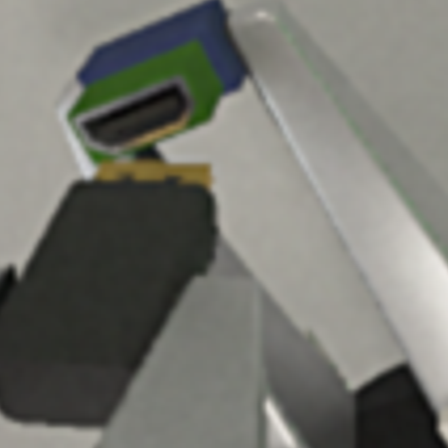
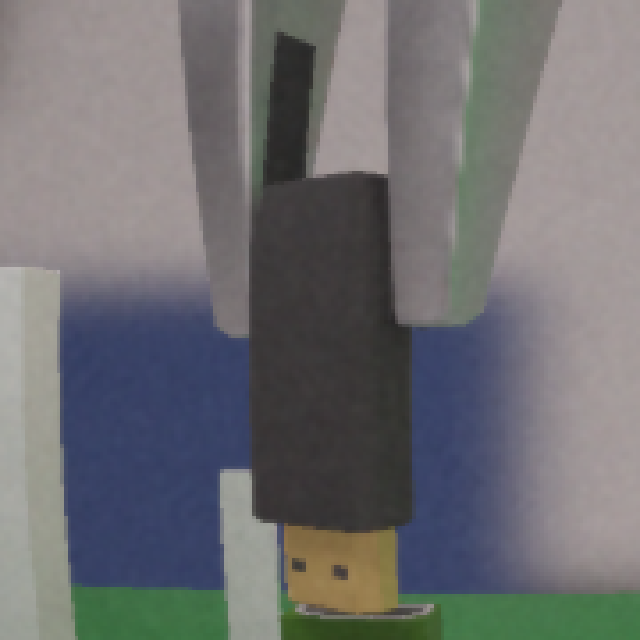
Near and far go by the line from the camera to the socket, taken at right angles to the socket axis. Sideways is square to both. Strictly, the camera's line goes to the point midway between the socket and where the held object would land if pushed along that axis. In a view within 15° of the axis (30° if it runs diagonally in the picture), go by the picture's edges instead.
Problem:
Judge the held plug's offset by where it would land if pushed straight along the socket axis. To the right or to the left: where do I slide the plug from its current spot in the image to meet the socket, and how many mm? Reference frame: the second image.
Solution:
To the right, 2.8 mm

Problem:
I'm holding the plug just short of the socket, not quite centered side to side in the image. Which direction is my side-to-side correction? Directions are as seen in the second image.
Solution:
Rightward.

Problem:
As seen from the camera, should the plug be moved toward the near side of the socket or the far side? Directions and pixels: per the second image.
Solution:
far

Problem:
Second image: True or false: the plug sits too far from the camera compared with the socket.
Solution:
False

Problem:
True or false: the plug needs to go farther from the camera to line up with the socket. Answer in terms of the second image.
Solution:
True
